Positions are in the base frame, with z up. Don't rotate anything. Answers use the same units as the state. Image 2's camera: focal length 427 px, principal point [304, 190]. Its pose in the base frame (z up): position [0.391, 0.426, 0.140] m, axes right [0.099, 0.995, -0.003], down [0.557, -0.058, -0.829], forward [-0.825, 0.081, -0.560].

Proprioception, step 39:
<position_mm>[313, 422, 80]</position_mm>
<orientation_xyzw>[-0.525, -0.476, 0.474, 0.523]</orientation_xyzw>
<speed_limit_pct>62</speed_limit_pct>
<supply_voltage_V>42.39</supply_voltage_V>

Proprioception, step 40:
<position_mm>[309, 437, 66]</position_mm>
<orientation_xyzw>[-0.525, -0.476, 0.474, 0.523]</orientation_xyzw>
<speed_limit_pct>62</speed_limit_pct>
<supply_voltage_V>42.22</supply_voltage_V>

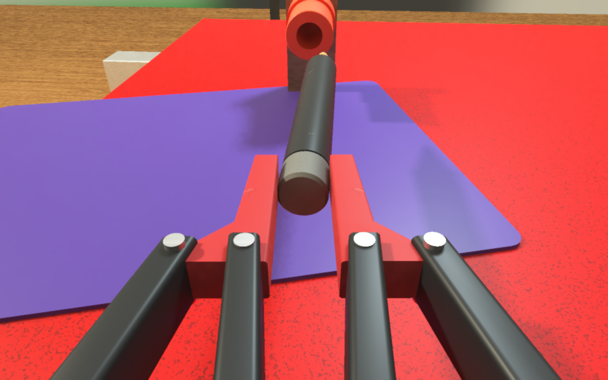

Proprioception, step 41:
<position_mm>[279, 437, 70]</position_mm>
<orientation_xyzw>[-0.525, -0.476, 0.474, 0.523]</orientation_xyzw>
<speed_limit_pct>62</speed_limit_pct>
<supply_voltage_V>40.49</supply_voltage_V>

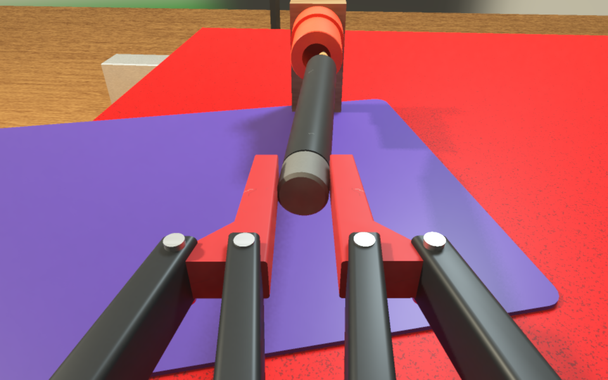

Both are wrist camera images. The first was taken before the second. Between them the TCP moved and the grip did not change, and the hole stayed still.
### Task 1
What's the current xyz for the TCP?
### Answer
[279, 437, 70]
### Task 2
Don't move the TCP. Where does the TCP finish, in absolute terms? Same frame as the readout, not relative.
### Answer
[279, 437, 70]
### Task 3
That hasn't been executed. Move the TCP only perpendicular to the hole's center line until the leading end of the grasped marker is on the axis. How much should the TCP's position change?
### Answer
[-1, -4, -4]
